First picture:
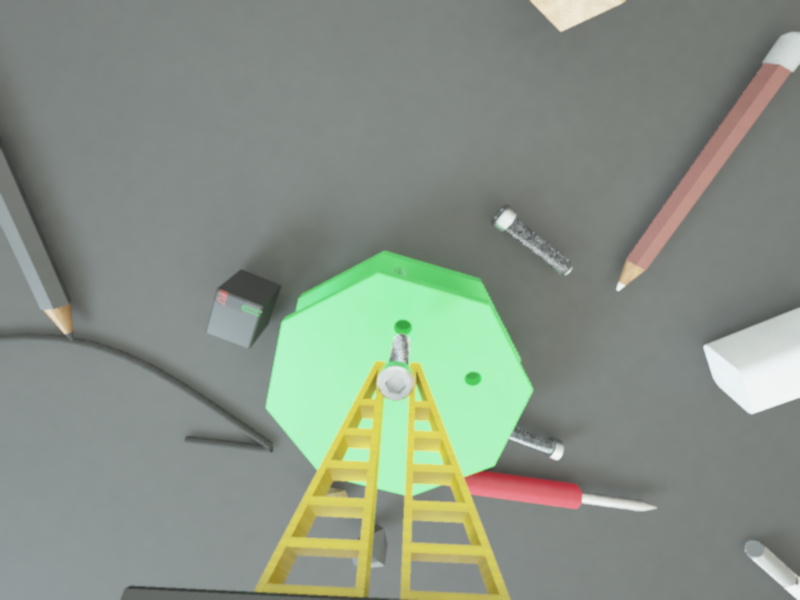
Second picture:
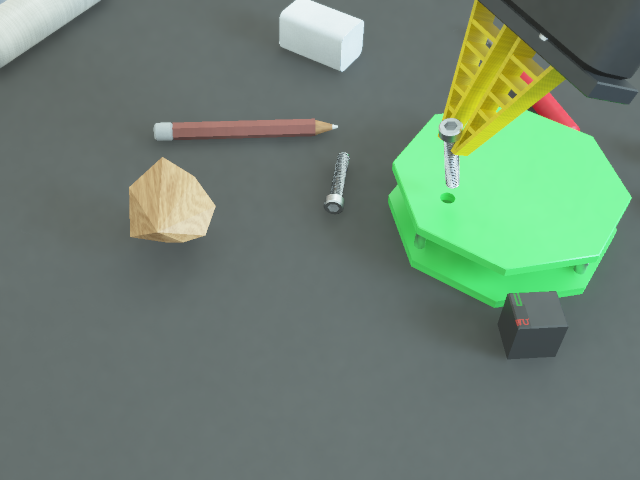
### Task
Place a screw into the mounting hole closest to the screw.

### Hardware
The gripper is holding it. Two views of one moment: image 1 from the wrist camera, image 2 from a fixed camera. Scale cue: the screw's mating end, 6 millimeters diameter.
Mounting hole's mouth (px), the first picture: [403, 327]
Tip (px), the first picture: [401, 341]
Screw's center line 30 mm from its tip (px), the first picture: [396, 377]
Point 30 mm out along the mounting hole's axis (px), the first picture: [398, 376]
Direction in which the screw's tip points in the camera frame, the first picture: [0.03, -0.21, 0.98]
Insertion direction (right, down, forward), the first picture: [0.03, -0.40, 0.92]
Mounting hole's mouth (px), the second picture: [447, 198]
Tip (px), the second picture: [452, 183]
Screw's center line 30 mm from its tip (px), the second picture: [450, 134]
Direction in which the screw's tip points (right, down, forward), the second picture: [0.15, 0.58, 0.80]
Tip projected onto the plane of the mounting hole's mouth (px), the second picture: [449, 197]
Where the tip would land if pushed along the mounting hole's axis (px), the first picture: [402, 330]

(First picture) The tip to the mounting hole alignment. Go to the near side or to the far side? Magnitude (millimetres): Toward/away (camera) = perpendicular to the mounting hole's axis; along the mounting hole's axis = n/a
Near side, 1.0 mm

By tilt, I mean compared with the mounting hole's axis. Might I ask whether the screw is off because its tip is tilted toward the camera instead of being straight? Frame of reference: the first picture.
No

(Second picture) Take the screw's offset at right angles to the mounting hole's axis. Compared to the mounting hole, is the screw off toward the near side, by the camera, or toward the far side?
Toward the far side, 0.7 mm.

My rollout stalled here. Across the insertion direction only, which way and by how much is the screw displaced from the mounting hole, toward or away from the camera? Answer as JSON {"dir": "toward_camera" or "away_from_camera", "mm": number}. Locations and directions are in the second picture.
{"dir": "away_from_camera", "mm": 0.7}
